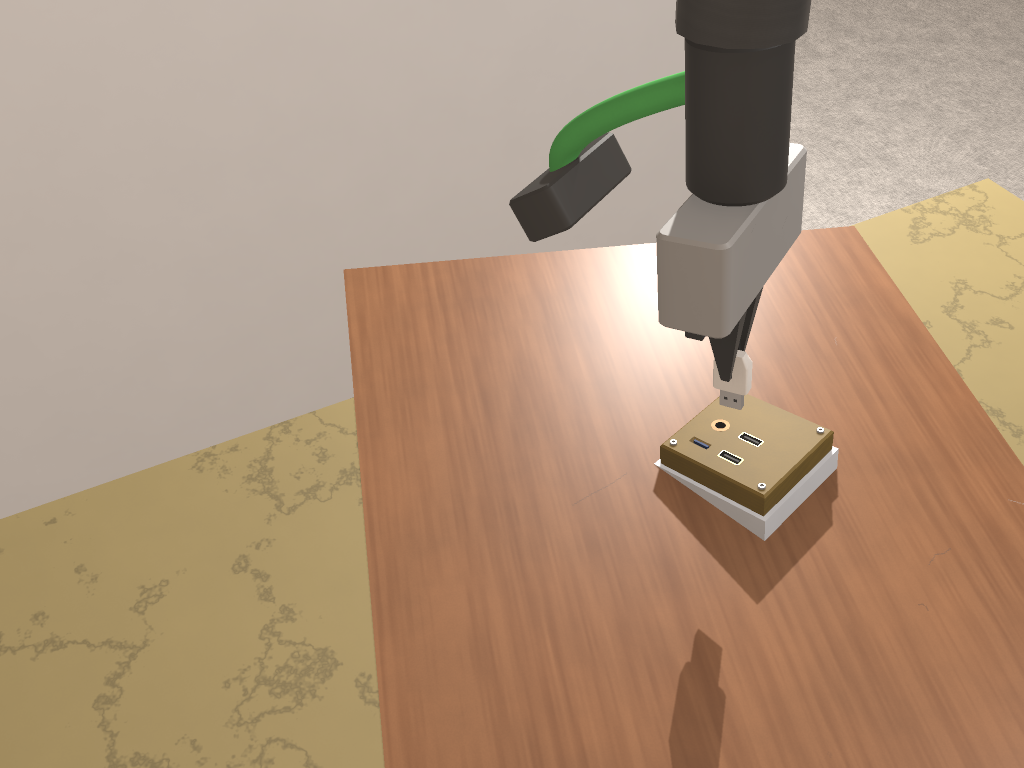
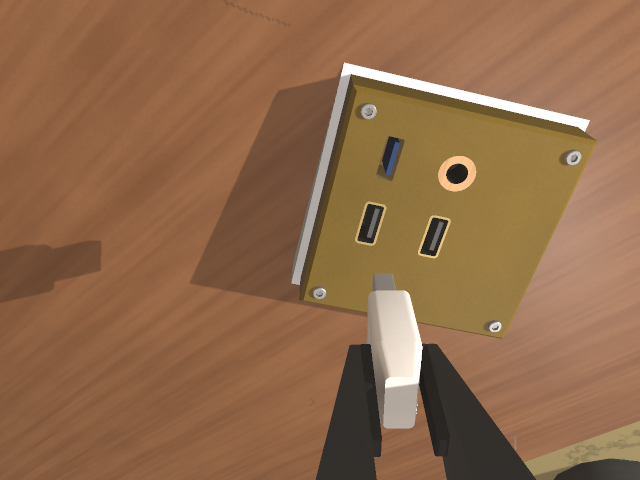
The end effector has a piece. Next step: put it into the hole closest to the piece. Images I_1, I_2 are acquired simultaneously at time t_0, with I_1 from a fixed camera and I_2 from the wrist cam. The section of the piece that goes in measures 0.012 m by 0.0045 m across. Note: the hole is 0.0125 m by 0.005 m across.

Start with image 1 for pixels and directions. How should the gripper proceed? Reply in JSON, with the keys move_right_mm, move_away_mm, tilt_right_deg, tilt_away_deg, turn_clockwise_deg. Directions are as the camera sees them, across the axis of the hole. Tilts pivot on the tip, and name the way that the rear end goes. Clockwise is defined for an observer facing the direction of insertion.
{"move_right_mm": 0.1, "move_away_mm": 0.2, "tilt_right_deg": 0, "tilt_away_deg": 0, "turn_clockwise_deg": 14}
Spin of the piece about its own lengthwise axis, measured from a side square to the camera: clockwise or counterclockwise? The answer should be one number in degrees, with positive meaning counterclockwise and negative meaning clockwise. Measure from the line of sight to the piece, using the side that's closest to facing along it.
-20
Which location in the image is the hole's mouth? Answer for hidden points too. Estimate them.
(730, 457)
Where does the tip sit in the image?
(731, 405)
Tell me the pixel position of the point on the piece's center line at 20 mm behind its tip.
(732, 375)
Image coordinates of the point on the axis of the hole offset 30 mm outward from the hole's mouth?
(731, 415)
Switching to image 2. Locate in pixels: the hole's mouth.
(370, 224)
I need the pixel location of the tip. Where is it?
(381, 294)
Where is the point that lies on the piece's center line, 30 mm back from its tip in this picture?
(397, 384)
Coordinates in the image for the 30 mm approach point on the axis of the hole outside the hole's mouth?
(379, 278)
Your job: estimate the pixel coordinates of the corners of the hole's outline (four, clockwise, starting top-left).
(367, 203), (384, 206), (373, 243), (356, 240)
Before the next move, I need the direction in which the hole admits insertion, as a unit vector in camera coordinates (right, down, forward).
[0.00, -0.47, 0.88]
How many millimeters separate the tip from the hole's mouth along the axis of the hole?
37 mm
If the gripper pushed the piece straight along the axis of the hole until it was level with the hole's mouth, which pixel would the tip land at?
(369, 223)
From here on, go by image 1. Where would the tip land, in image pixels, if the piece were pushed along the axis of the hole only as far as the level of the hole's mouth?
(730, 457)
